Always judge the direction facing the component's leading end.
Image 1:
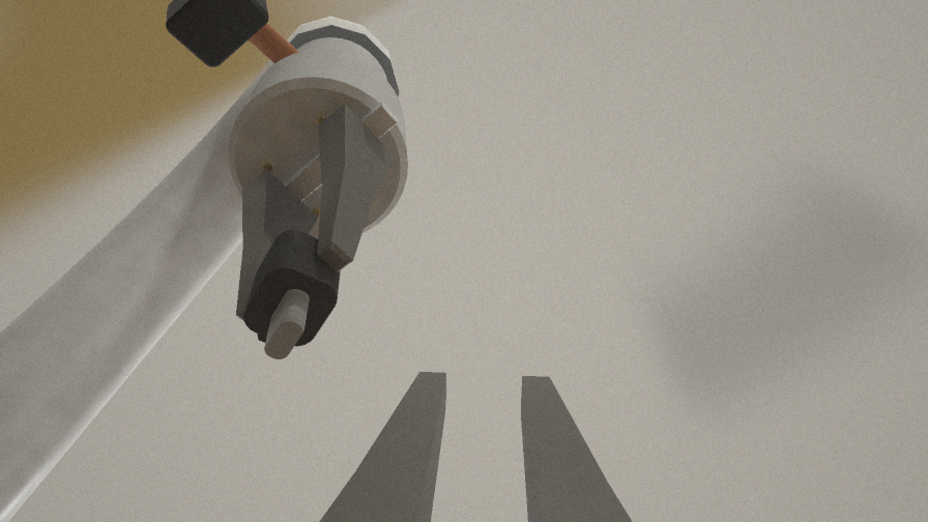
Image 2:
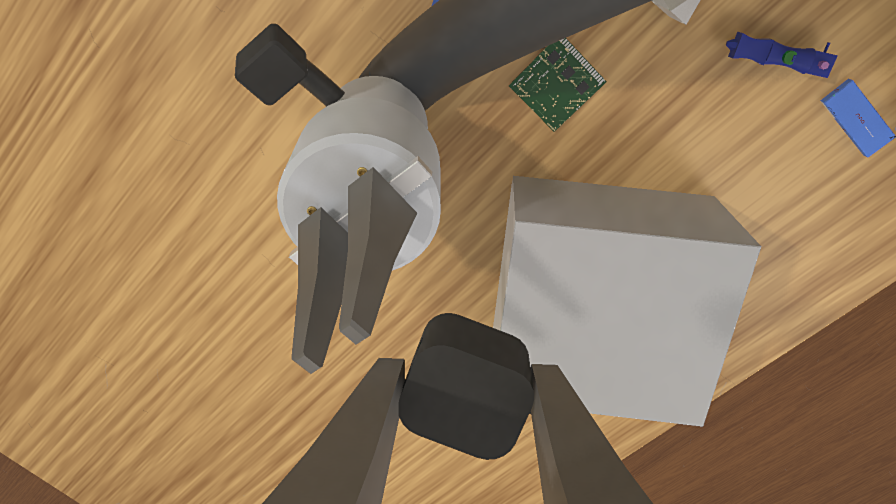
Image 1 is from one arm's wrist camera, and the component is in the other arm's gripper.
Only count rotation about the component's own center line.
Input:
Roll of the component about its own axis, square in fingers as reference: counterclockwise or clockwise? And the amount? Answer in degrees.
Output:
19° counterclockwise
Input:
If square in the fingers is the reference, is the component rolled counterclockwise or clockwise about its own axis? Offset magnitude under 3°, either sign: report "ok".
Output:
Counterclockwise
